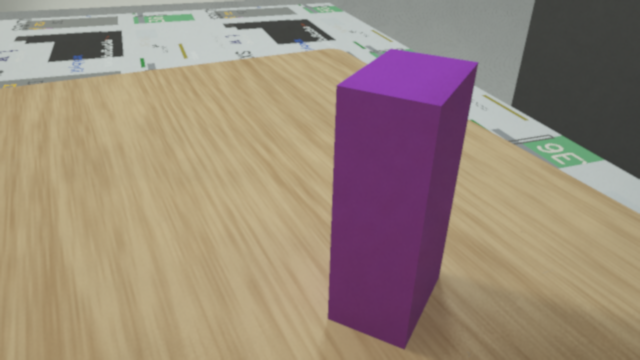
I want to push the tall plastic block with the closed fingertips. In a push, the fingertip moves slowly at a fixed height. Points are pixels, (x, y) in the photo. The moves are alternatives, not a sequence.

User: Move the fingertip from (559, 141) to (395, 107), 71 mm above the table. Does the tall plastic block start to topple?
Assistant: Yes

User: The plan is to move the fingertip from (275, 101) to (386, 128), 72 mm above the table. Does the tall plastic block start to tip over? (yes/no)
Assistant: yes
